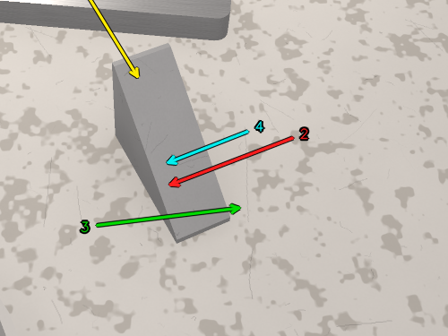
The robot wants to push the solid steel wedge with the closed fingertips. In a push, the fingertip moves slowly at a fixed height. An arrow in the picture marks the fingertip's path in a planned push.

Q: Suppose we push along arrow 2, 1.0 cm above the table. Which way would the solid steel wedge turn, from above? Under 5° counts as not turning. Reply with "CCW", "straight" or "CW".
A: CW
